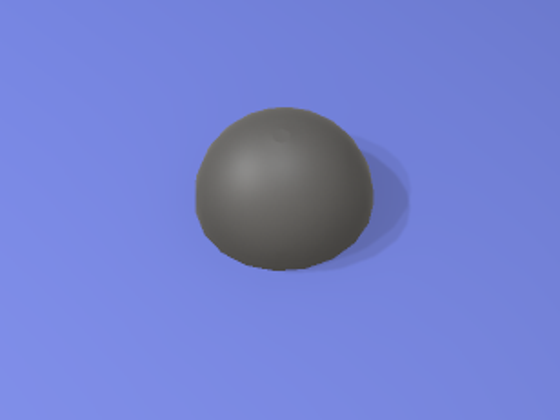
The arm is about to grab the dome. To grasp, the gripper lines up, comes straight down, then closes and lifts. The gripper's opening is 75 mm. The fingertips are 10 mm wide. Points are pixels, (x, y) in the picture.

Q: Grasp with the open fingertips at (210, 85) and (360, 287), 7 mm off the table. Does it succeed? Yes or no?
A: Yes
